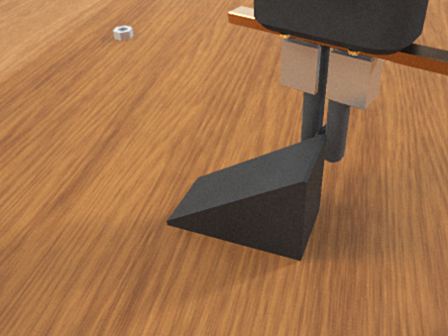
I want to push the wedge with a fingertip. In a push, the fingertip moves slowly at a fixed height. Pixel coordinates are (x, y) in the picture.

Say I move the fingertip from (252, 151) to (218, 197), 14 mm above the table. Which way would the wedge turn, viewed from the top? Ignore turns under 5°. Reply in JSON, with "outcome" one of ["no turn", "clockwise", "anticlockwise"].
{"outcome": "anticlockwise"}
